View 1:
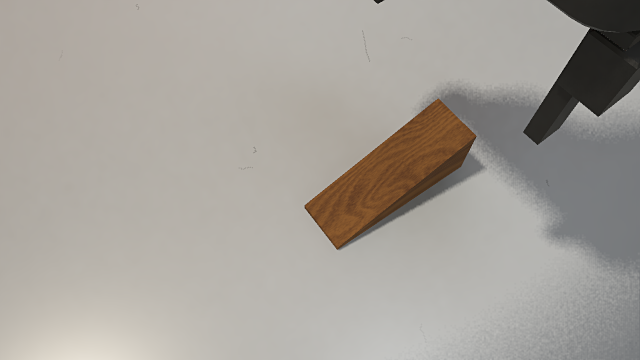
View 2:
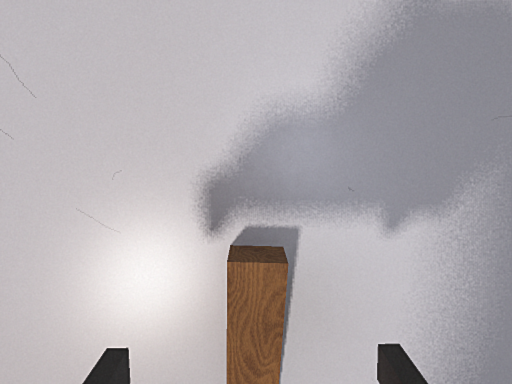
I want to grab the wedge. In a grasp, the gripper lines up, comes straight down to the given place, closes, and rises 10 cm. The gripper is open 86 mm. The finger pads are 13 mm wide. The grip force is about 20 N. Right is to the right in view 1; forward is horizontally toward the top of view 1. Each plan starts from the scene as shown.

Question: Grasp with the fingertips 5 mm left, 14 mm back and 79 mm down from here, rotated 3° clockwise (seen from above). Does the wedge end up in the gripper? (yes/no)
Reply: yes

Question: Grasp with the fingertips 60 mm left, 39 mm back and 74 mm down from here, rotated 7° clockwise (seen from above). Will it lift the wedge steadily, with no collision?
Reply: No.

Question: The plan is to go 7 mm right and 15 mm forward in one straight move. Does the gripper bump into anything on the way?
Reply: No

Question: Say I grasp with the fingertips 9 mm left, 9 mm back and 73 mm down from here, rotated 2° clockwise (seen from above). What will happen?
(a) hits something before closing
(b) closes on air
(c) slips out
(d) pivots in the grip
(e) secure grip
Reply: e

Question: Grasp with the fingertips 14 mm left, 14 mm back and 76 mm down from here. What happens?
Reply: It's held firmly, and lifts cleanly.

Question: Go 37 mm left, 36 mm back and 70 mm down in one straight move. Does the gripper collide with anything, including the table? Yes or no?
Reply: No

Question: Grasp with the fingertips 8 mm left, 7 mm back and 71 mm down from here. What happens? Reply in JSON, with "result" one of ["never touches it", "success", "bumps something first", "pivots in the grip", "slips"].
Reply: {"result": "success"}

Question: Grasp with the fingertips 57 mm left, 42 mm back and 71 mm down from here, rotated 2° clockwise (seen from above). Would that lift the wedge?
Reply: No.

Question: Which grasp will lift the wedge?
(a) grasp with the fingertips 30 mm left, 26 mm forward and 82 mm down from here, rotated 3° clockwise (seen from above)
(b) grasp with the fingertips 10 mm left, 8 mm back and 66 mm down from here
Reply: (b)

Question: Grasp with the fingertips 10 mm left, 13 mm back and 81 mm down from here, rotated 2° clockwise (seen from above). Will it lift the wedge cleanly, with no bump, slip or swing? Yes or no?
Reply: Yes
